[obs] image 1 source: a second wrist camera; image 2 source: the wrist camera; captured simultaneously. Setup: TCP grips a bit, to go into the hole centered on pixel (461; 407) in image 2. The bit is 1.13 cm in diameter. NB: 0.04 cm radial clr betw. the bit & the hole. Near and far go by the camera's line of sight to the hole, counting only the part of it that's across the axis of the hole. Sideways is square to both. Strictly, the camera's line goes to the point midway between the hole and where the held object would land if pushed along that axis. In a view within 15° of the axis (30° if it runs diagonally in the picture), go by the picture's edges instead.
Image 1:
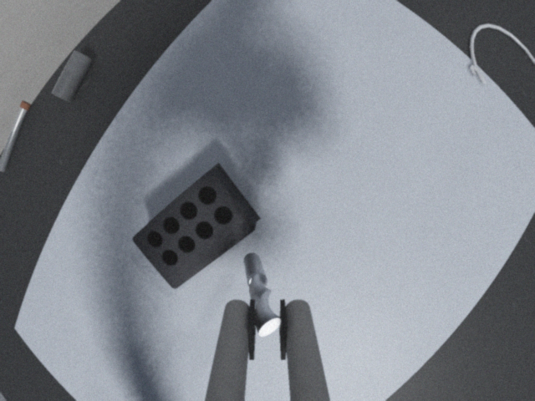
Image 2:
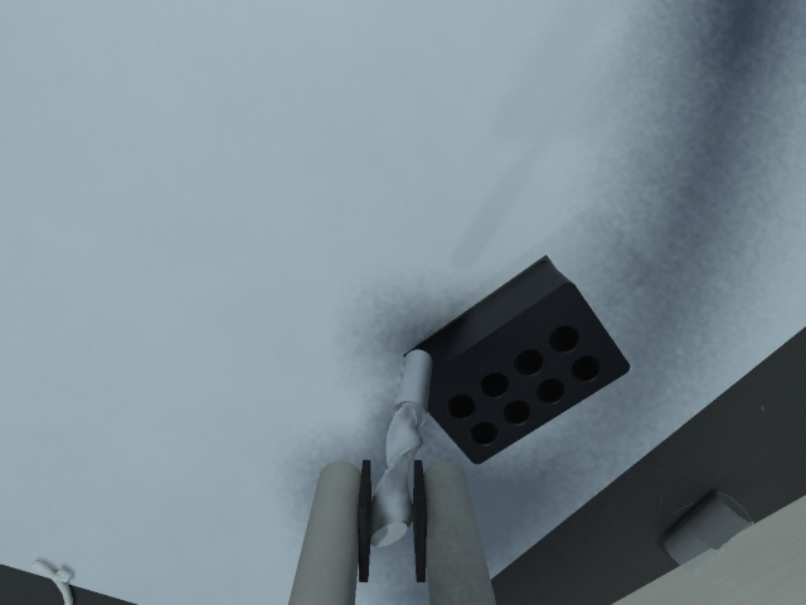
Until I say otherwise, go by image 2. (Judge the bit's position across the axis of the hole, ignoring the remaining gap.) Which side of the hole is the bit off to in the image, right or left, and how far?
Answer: Left, 14 mm
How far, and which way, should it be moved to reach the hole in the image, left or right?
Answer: 14 mm right
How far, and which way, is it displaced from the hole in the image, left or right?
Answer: 14 mm left
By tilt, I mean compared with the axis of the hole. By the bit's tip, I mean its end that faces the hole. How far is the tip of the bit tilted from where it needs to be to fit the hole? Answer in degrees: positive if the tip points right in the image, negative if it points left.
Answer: +8°
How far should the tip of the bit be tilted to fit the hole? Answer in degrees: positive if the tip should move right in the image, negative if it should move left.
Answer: -8°
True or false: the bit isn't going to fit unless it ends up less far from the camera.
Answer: False
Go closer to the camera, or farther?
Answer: Farther.
